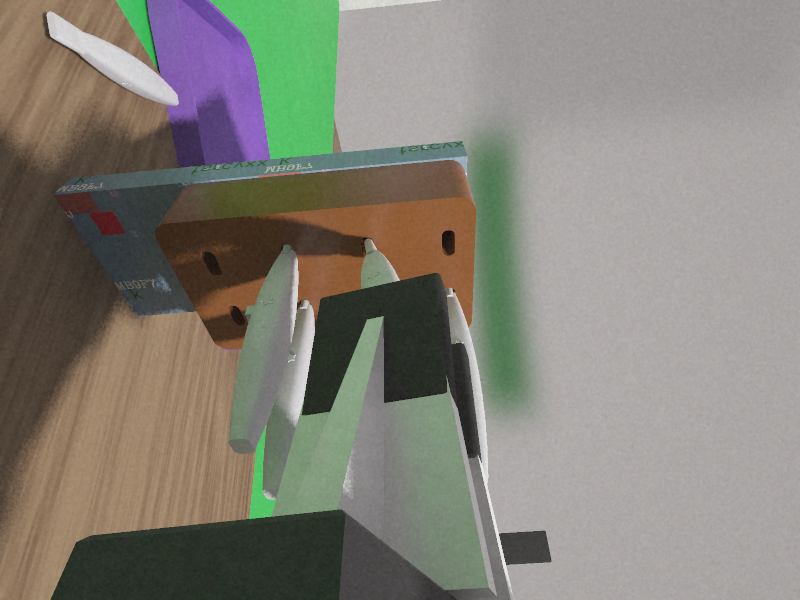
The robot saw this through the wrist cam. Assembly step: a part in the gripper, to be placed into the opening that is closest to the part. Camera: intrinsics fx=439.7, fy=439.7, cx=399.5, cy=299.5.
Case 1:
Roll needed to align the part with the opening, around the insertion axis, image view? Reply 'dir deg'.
cw 19
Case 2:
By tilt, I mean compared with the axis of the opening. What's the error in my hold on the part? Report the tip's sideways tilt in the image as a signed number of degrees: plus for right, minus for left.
-5°
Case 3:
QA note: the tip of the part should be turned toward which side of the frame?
Right
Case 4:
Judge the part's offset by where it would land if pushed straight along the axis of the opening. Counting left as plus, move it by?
1 mm
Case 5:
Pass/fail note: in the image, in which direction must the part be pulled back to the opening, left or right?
Left
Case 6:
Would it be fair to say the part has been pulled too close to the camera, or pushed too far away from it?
pulled
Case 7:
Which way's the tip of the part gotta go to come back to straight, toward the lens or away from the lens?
Toward
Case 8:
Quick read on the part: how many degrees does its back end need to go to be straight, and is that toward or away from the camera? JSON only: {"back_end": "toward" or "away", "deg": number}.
{"back_end": "away", "deg": 20}
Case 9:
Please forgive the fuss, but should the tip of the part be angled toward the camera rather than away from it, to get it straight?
Yes
